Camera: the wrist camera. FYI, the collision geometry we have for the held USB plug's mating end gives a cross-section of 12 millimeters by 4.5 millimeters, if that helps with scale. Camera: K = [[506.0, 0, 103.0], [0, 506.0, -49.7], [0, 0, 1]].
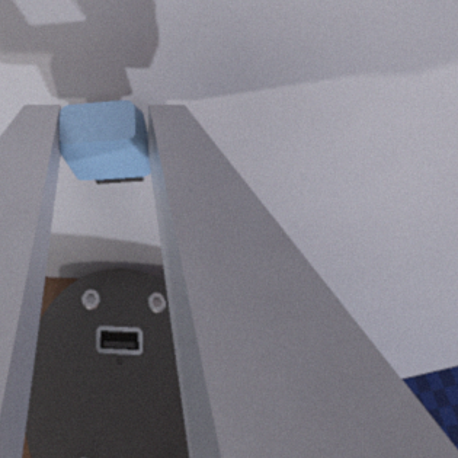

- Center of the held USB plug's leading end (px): [120, 173]
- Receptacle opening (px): [119, 340]
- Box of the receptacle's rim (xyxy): [99, 330, 139, 350]
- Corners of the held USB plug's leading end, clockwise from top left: [96, 165], [143, 162], [145, 181], [96, 184]
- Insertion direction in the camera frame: [-0.04, 0.80, 0.59]
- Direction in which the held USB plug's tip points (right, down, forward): [0.16, 0.63, 0.76]
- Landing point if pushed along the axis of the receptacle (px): [106, 292]
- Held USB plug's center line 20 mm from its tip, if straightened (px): [125, 125]

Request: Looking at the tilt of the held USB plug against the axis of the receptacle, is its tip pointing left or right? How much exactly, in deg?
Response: 9 deg right

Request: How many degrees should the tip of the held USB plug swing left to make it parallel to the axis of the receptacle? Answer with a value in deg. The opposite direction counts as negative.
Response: 9

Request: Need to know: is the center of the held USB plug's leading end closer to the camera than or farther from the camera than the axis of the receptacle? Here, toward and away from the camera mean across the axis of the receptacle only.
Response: Farther

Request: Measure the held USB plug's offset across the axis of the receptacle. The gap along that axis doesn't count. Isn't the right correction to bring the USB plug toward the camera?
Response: Yes

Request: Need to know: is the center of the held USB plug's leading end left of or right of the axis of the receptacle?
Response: Left

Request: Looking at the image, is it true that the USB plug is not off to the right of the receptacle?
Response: Yes

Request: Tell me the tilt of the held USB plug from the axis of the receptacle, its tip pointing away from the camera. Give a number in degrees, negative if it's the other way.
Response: 16

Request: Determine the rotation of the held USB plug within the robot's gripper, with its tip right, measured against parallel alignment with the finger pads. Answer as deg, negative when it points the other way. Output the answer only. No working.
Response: 9
